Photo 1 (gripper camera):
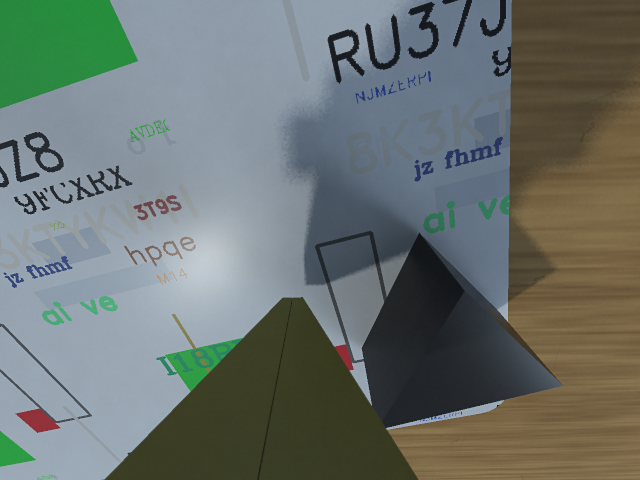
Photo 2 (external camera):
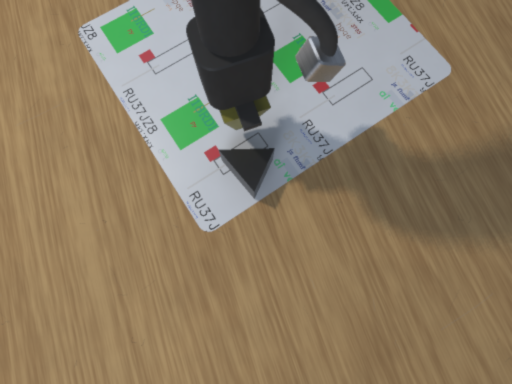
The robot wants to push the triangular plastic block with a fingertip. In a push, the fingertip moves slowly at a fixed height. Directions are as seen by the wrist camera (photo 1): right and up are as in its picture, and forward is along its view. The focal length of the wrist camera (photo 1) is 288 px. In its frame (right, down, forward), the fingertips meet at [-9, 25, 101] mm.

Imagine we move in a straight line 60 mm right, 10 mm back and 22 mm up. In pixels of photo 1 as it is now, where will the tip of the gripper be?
[481, 248]

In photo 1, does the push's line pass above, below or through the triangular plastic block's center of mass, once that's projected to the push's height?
Above it

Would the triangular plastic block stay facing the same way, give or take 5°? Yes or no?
No
